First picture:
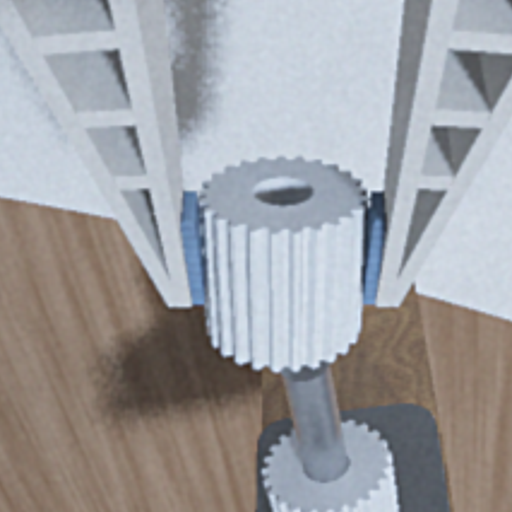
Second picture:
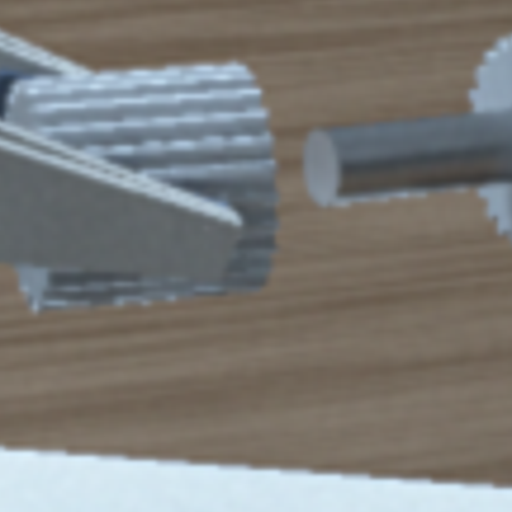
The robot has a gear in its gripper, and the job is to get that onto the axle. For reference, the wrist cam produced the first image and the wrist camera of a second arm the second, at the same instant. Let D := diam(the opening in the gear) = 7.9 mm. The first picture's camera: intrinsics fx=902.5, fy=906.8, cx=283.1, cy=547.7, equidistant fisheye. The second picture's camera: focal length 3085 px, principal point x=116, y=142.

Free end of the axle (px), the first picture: x=304, y=364
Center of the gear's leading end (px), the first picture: x=283, y=323
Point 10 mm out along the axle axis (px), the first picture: x=293, y=312
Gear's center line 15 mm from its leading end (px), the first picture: x=283, y=232
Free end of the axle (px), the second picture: x=320, y=167
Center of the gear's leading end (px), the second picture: x=246, y=178
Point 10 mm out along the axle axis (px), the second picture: x=227, y=178
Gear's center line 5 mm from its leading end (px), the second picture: x=195, y=182
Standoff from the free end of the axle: 9 mm
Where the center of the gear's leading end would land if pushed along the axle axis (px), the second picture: x=328, y=168
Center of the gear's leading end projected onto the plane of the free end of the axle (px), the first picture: x=293, y=368
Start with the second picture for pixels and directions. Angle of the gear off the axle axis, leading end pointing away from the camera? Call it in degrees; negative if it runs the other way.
-10
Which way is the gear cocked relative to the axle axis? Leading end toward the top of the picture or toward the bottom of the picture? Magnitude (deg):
2 degrees down
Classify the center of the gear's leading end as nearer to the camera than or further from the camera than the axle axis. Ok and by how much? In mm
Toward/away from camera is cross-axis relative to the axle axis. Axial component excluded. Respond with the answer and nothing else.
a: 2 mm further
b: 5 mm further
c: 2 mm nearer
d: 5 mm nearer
c
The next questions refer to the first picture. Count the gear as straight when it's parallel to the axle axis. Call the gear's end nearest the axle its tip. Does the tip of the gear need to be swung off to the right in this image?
Yes.
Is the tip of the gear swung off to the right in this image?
No.
